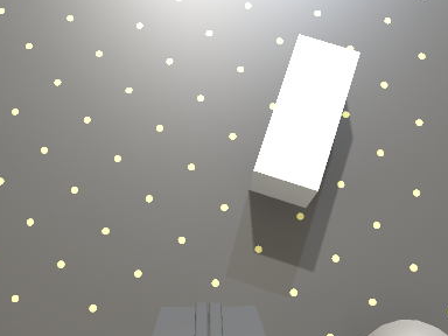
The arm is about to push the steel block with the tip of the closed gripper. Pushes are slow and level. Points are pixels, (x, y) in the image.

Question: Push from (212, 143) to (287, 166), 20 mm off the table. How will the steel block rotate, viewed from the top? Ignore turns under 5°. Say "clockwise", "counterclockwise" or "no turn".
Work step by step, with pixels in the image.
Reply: In the image, it goes mostly right.
The center of mass is at (302, 123). Projected to the push's height, it's at (304, 119).
The push's line passes below the center of mass.
Pushing right, below the center of mass, turns it counterclockwise.
Answer: counterclockwise
